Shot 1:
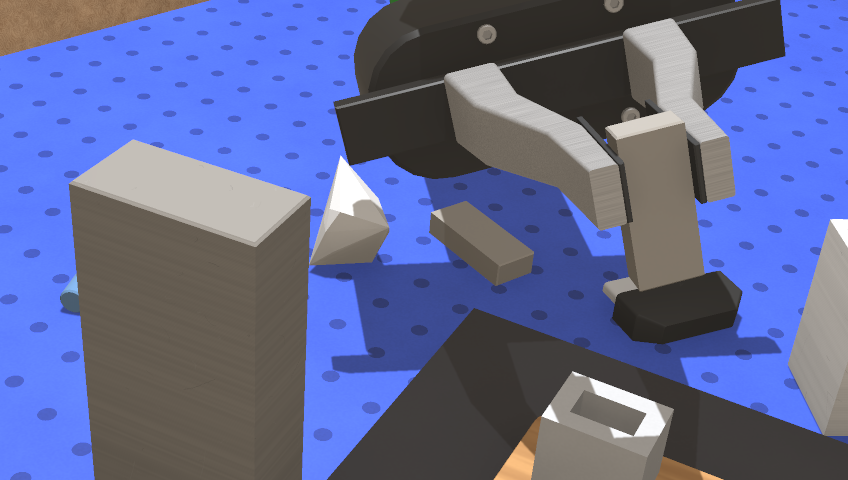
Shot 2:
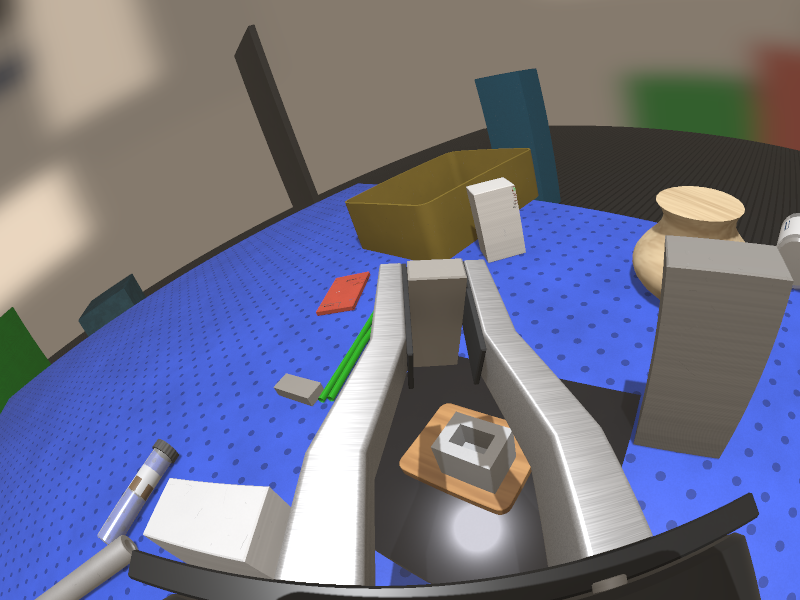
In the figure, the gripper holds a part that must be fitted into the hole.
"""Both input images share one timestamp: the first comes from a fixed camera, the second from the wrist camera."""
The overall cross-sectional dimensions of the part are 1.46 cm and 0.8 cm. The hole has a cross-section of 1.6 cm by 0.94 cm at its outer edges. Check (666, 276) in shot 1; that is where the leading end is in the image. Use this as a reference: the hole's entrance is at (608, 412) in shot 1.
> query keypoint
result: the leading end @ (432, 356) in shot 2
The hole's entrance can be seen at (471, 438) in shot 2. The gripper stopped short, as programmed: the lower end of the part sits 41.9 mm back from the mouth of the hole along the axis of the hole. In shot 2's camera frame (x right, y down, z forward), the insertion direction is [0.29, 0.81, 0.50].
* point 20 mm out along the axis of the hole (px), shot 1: (621, 345)
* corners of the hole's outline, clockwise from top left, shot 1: (584, 390), (646, 413), (633, 436), (569, 411)
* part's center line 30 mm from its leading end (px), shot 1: (647, 149)
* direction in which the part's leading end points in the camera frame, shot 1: [0.20, 0.89, 0.40]
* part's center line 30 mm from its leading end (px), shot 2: (435, 285)
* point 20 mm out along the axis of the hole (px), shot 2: (462, 406)
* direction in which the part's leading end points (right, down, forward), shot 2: [0.04, 0.73, 0.68]
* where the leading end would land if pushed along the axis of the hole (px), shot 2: (457, 433)
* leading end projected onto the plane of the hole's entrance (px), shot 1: (634, 422)
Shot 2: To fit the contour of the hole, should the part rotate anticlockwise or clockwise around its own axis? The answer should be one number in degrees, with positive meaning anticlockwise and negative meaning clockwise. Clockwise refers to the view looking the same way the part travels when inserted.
-37
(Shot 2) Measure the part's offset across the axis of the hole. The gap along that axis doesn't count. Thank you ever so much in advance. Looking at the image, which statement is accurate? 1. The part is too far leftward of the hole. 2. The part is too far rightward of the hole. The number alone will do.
1
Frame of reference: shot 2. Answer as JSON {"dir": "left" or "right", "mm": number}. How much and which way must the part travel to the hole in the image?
{"dir": "right", "mm": 4.8}
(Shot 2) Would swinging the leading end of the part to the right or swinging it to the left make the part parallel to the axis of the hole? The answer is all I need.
right
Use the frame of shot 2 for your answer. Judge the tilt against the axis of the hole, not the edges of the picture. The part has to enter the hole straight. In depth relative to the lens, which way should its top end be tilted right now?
Away from the lens
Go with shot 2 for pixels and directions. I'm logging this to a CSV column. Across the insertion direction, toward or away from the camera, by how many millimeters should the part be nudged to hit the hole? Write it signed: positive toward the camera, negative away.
4.6
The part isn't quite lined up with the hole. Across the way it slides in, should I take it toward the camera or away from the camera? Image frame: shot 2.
toward
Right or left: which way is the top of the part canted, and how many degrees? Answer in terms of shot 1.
Left, 18 degrees
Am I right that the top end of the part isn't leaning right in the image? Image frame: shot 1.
Yes
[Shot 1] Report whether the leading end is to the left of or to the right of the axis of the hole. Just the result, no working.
right
